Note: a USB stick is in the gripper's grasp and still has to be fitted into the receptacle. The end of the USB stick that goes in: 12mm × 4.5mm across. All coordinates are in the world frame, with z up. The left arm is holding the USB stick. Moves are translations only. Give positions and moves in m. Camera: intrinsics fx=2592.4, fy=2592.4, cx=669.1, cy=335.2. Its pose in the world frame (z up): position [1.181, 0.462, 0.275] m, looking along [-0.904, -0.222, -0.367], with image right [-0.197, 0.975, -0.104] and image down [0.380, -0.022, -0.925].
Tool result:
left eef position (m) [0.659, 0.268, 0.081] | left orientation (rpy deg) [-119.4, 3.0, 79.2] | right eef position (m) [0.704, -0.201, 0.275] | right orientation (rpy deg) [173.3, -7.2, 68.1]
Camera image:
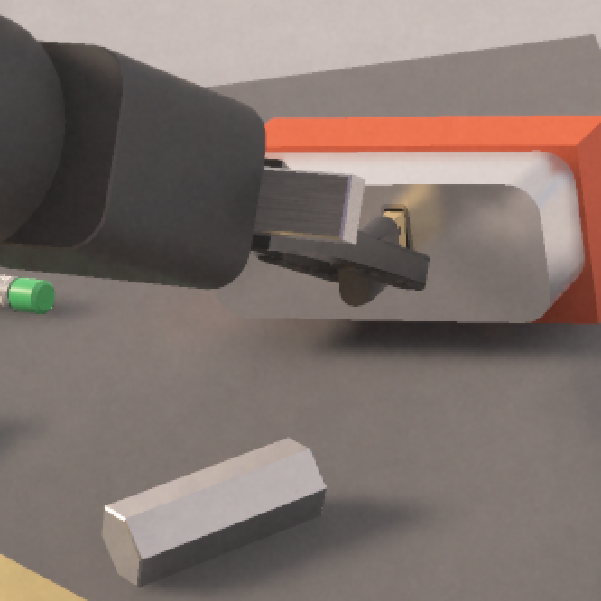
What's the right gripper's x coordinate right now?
0.704
